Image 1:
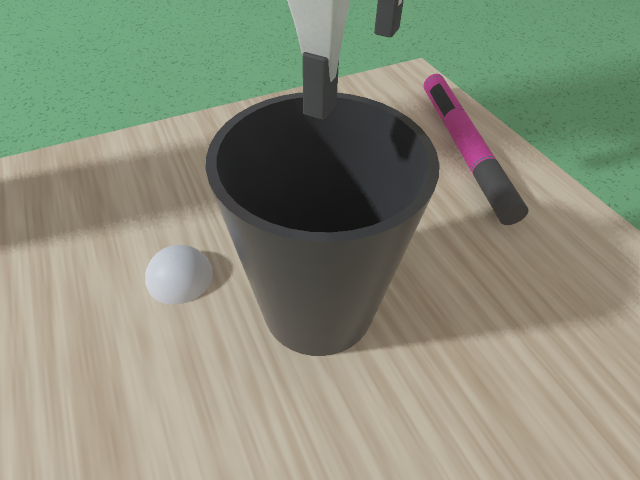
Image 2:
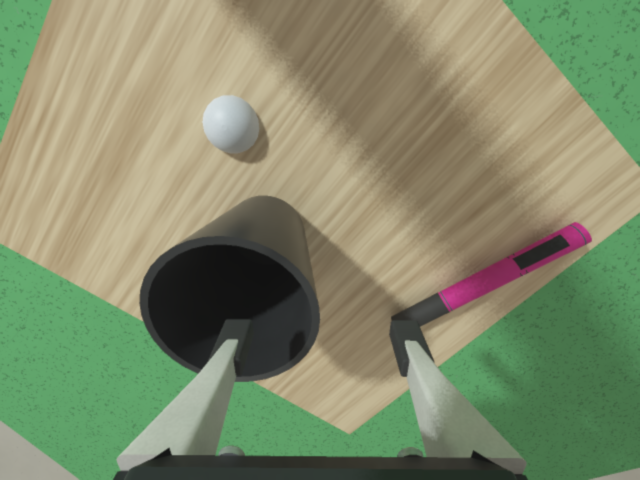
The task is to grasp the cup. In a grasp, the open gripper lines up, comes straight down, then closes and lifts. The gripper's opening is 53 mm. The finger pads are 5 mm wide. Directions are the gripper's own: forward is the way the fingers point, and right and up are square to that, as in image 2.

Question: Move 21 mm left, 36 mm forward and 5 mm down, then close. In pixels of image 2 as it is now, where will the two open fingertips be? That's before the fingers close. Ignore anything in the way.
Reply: (226, 286) and (331, 286)

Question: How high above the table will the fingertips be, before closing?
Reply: 68 mm

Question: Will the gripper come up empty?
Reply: No.
